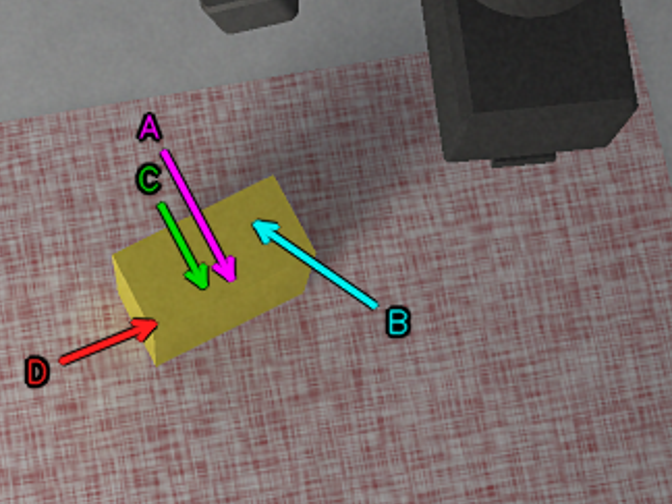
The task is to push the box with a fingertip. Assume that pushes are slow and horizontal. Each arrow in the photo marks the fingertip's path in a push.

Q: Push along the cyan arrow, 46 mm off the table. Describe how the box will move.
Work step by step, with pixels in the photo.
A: The push goes from [374, 305] to [257, 224].
In the photo, it goes mostly left.
The center of mass is at [212, 274].
The push's line passes above the center of mass.
Pushing left, above the center of mass, turns it counterclockwise.
Answer: It slides, and turns counterclockwise by about 25° (seen from above).
